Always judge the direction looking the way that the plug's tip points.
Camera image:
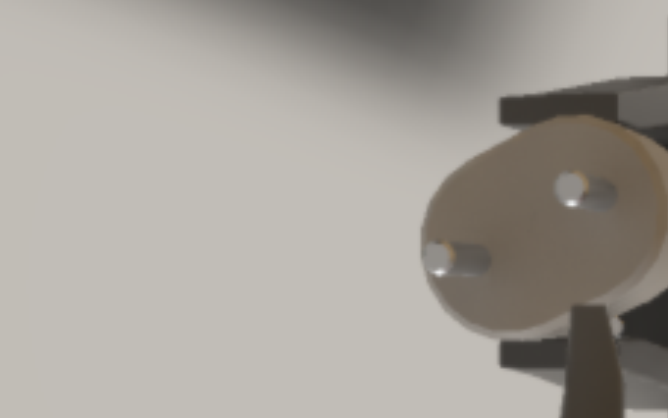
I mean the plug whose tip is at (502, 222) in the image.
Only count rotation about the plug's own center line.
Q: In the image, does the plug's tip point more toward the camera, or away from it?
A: Toward

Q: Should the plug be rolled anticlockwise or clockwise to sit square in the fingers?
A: Anticlockwise
